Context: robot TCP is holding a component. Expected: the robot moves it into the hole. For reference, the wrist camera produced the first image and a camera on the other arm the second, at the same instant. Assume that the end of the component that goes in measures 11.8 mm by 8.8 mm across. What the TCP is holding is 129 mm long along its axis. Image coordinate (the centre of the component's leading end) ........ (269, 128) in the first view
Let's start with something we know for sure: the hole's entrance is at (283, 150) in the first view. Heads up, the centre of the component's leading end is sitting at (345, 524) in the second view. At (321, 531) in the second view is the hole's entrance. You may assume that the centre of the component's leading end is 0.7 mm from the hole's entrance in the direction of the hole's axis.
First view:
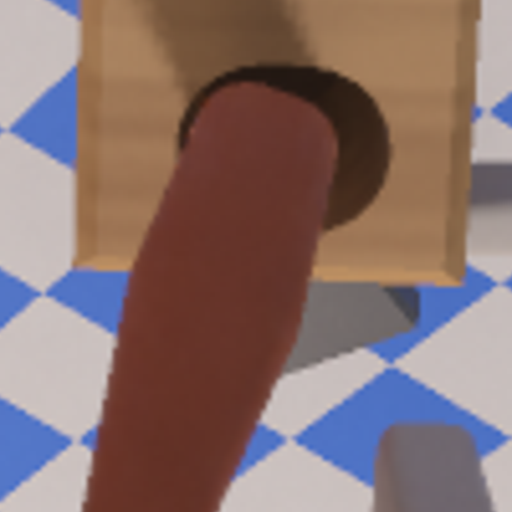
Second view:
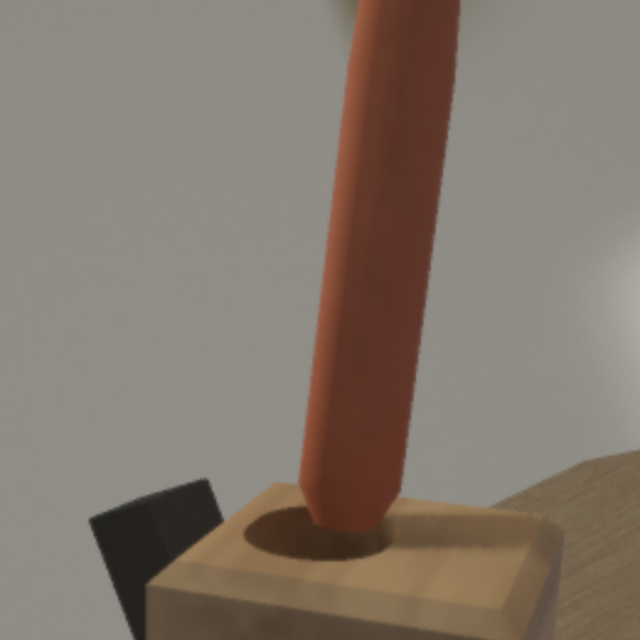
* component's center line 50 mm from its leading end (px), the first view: (203, 333)
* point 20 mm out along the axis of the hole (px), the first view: (297, 235)
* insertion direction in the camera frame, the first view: [0.10, -0.21, 0.97]
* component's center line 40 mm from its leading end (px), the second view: (396, 120)
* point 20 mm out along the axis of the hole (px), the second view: (329, 335)
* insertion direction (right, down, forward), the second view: [-0.02, 0.97, 0.26]
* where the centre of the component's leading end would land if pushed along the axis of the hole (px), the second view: (345, 530)
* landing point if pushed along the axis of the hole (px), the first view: (269, 125)
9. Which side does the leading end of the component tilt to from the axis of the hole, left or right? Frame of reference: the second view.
left
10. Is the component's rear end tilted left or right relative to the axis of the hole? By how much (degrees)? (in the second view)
right, 4.5°
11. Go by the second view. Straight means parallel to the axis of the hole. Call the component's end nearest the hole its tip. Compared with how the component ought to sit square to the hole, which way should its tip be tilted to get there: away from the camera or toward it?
Away from the camera
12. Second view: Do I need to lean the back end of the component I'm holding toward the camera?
Yes.
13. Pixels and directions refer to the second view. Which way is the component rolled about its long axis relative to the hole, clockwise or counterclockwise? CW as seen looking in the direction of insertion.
clockwise
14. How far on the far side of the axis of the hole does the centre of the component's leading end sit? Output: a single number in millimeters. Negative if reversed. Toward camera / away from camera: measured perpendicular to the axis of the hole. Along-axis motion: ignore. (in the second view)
0.6
